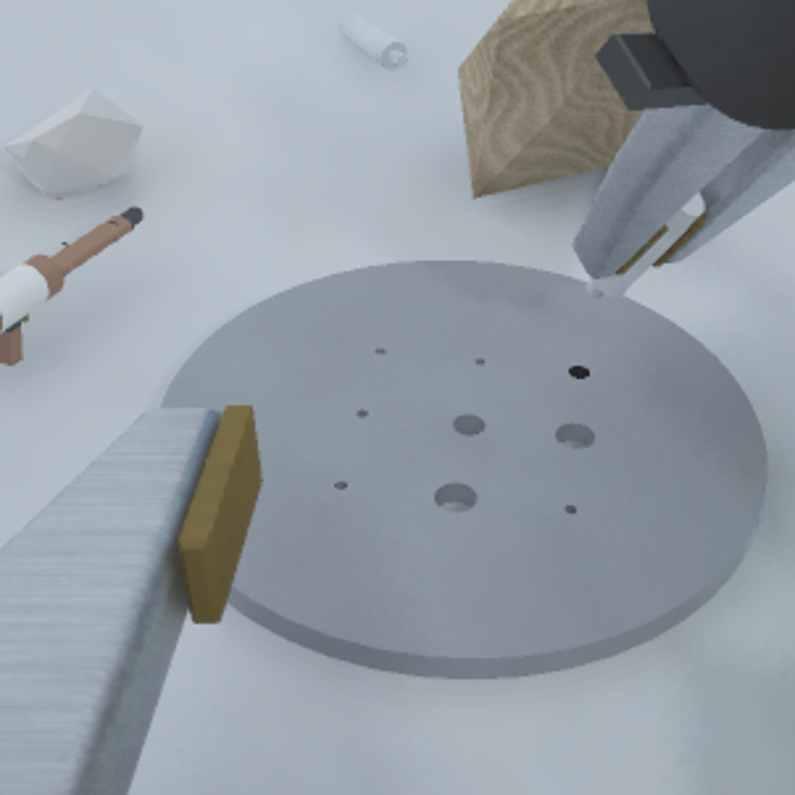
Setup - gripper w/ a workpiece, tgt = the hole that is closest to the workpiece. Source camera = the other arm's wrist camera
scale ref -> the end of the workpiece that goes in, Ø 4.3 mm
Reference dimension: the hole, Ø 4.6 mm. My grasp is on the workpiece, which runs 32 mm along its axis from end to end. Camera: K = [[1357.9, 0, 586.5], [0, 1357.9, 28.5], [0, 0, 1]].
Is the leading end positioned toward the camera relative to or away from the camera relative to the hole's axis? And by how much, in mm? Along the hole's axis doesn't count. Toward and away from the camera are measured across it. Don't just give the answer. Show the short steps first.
Leading end at [593, 290], hole at [579, 372]
Gap along the axis ≈ 19.0 mm
Pushed straight in, it lands at [584, 367]
Its miss has a component of 5.0 px away from the camera
Scale that way ≈ 2.84 px/mm
Offset = 5.0 / 2.84 = 1.8 mm
=> away, 1.8 mm
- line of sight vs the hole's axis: 55°
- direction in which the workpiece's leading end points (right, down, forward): [-0.55, 0.65, 0.53]
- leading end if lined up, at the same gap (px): [588, 294]
